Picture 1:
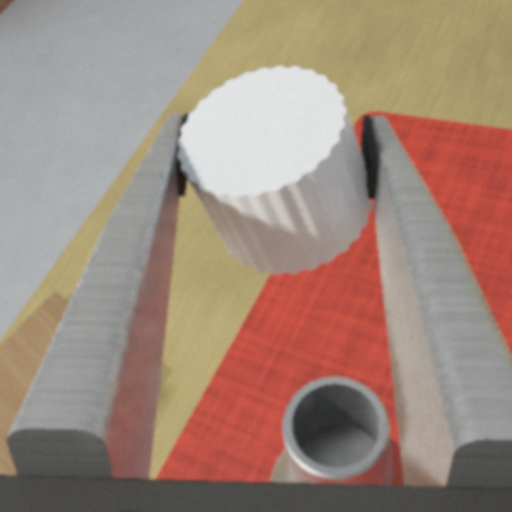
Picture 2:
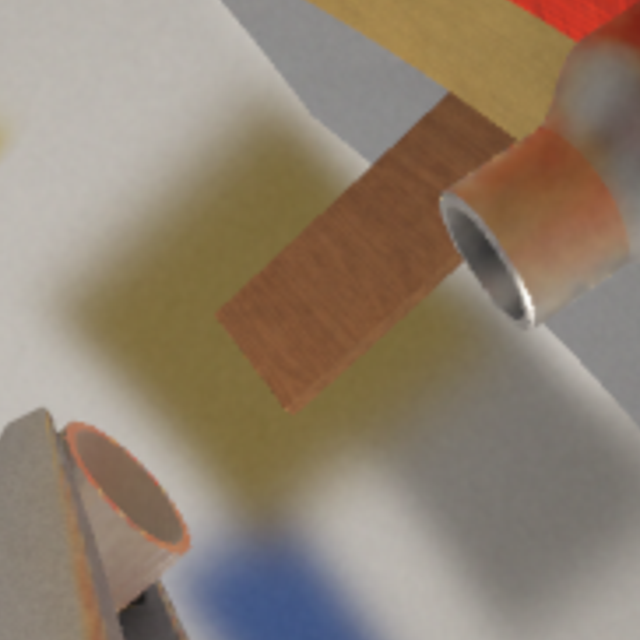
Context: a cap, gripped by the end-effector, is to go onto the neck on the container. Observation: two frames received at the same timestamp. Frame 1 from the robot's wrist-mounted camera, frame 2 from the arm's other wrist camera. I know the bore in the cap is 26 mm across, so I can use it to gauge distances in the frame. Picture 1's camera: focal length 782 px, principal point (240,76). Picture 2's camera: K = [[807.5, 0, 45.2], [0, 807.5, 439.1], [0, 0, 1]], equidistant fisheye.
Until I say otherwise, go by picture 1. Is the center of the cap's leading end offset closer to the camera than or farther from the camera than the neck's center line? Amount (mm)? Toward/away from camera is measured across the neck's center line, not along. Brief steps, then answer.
Picture 1: leading end at (294,205), neck at (335,423)
Picture 2: leading end at (130,485), neck at (484,263)
Let g be the gap along the axis, d the offset away from picture 1's camera, and s the offset to the right in picture 1
s ≈ -2.2 mm
In picture 1 it looks 38.5 mm out along the axis: 0.48 g + 0.87 d + 0.01 s = 38.5
In picture 2 it looks 68.7 mm out along the axis: 0.97 g + 0.21 d - 0.12 s = 68.7
Solving: g = 69.2 mm, d = 6.1 mm
=> farther, 6.1 mm
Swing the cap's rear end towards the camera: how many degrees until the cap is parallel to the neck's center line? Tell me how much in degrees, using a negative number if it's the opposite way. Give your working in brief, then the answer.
Leading end at (294,205)
20 mm back along its center line: (263,136)
If it were straight, that would be at (283,127)
The difference has a component of 4.6 px closer to the camera
At about 3.73 px/mm, that's 4.6 / 3.73 = 1.2 mm
Its rear end leans asin(1.2 / 20) = 3° that way, so its leading end points farther from the camera
=> -3
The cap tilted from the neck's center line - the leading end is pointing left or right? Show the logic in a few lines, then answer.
Leading end at (294,205)
20 mm back along its center line: (263,136)
If it were straight, that would be at (283,127)
The difference has a component of 20.4 px left
At about 5.69 px/mm, that's 20.4 / 5.69 = 3.6 mm
Its rear end leans asin(3.6 / 20) = 10° that way, so its leading end points right
=> right
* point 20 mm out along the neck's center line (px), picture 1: (329,376)
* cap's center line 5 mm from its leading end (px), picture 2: (110,504)
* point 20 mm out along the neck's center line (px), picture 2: (382,331)
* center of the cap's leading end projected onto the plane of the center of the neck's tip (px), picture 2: (474,263)
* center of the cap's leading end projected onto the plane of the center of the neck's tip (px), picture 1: (323,402)
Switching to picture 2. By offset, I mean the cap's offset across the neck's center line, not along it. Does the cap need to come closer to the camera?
Yes.
